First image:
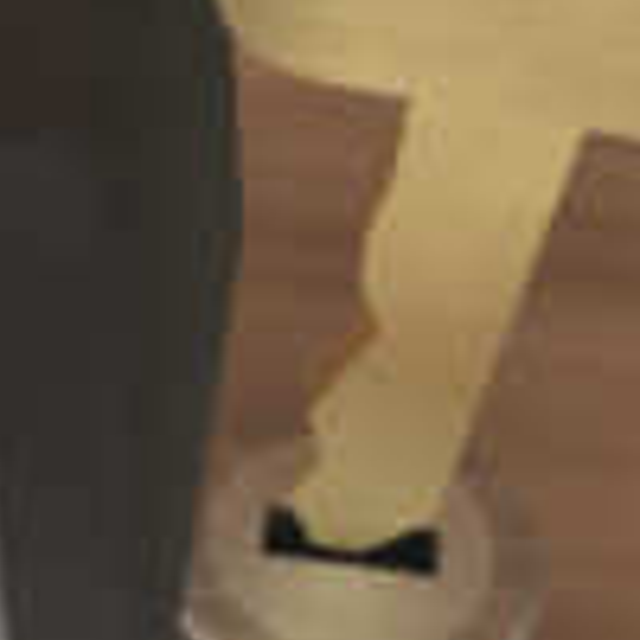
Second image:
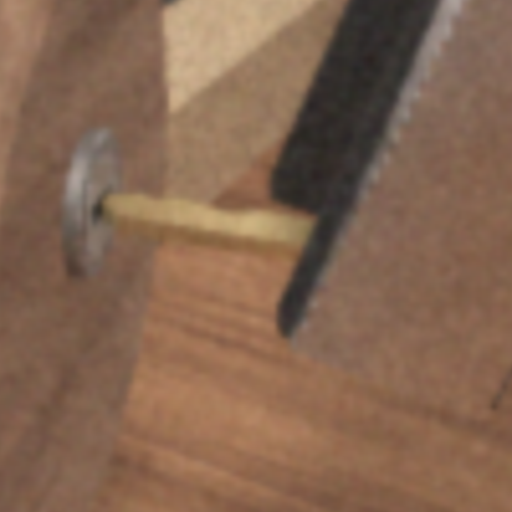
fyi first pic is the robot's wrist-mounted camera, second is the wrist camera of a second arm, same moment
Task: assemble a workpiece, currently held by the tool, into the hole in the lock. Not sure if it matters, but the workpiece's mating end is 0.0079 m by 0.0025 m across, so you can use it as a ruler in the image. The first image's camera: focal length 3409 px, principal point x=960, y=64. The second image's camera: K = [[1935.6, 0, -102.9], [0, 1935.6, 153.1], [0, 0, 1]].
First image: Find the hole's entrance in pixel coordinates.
x=351, y=542
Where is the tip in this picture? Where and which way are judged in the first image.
x=339, y=527
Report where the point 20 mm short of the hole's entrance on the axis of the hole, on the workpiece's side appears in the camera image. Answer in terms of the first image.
x=429, y=260
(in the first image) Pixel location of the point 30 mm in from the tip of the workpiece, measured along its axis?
x=495, y=93
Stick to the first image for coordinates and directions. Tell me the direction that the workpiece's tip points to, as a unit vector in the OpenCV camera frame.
[-0.34, 0.71, 0.62]
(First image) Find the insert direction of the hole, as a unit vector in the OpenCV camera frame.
[-0.29, 0.72, 0.63]
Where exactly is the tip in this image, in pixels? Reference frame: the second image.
x=104, y=208
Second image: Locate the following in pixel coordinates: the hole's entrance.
x=101, y=205
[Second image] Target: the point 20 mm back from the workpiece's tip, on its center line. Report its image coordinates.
x=261, y=233
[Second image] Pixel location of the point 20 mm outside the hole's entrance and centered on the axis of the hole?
x=260, y=227
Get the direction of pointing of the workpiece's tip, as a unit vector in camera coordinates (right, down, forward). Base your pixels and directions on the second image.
[-0.91, -0.14, 0.39]
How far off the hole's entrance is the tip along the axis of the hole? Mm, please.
0.2 mm
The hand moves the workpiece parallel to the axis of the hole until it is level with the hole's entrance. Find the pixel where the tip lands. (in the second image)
x=102, y=208
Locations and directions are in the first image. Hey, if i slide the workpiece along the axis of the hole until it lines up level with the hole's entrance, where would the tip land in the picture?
x=338, y=530
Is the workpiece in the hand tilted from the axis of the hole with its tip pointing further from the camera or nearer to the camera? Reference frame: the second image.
further
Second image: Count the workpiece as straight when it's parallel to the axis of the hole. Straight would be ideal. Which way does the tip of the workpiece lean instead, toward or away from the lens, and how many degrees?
Away from the lens, 3°
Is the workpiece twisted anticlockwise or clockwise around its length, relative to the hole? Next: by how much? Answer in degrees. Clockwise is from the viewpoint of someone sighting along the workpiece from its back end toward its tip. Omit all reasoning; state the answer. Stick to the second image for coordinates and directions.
anticlockwise, 1°
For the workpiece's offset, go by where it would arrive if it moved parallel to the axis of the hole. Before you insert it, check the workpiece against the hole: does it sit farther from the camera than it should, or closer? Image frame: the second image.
Farther
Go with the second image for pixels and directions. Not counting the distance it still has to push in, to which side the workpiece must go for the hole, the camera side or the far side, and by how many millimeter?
To the camera side, 0.9 mm.
